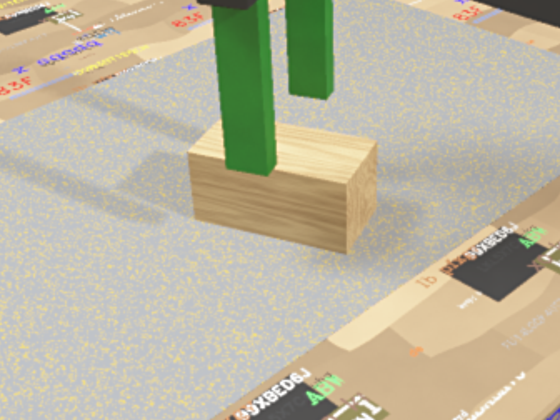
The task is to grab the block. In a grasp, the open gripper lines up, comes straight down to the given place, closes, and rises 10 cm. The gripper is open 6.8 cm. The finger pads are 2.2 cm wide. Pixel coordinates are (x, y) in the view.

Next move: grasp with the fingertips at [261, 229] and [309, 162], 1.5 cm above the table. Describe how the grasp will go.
It's held firmly, and lifts cleanly.
